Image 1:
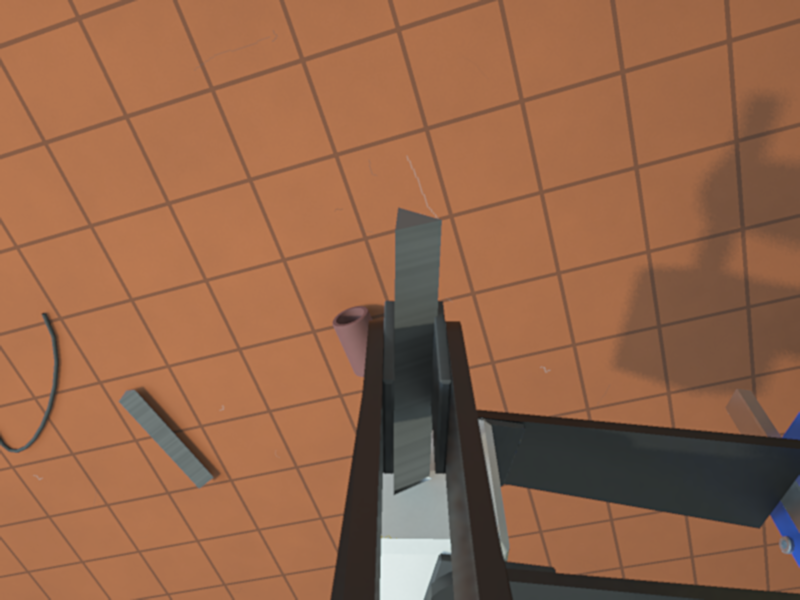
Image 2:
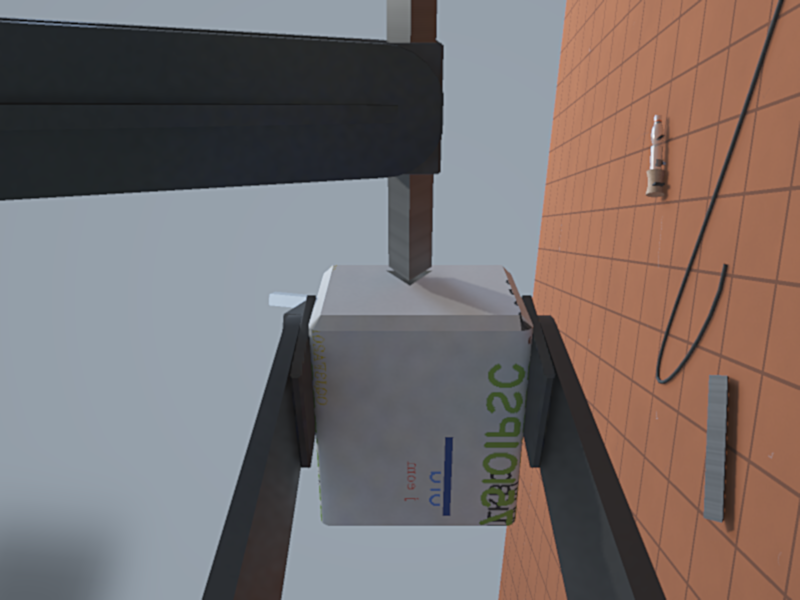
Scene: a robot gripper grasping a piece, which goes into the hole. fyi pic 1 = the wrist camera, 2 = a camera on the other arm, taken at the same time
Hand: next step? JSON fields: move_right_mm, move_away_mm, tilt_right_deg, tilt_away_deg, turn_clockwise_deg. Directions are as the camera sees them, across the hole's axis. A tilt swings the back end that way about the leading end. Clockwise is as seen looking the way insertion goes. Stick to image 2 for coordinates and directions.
{"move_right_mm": 0.0, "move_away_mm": 0.0, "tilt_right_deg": 0, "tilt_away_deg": 0, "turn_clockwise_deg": -3}
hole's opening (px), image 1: (406, 478)
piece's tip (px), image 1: (406, 475)
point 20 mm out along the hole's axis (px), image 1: (407, 413)
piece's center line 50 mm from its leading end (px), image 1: (410, 292)
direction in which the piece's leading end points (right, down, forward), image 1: [-0.01, 0.84, 0.54]
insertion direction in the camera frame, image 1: [-0.01, 0.84, 0.54]
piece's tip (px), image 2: (409, 271)
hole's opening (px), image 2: (409, 275)
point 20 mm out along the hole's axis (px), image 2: (410, 180)
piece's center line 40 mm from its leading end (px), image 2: (411, 68)
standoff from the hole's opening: 0.9 mm
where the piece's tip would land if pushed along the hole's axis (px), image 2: (409, 275)
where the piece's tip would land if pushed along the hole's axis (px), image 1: (406, 478)
